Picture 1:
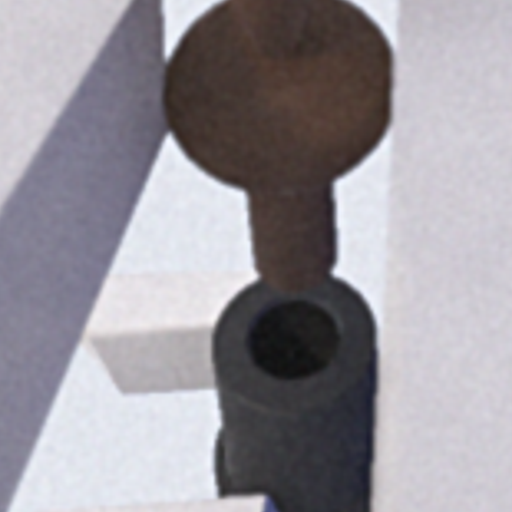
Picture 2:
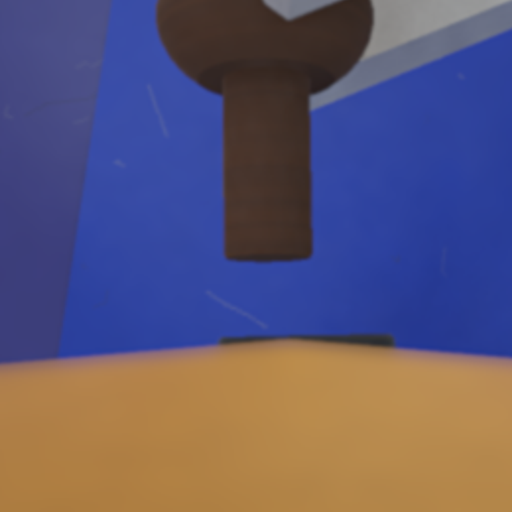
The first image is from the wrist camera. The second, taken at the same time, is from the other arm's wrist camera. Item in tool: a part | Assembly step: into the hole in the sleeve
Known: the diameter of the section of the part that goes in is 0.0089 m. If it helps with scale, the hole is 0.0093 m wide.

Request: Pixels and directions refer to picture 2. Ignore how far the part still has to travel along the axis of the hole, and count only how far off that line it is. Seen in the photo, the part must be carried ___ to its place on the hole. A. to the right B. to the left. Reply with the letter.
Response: A
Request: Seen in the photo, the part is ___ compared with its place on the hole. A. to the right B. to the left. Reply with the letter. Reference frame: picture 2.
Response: B
